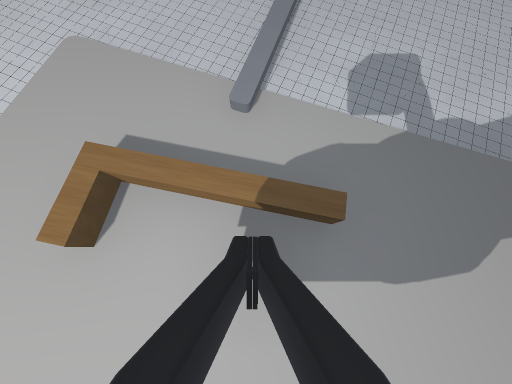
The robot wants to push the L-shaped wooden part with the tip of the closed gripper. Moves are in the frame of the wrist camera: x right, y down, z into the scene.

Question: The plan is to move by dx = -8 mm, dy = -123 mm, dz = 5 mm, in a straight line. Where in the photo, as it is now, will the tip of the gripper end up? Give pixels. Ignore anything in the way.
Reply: (239, 41)

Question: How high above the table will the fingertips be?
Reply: 38 mm

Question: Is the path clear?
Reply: No.

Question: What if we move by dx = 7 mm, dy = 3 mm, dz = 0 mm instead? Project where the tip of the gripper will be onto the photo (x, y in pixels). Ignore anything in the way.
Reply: (265, 257)
